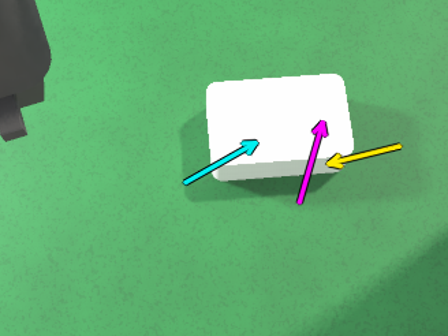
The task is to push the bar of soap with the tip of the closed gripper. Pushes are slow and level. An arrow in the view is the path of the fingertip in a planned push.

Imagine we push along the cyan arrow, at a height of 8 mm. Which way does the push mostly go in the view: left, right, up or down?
right

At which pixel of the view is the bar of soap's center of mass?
(277, 128)

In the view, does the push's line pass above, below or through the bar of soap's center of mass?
Through it

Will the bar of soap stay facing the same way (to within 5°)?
Yes.
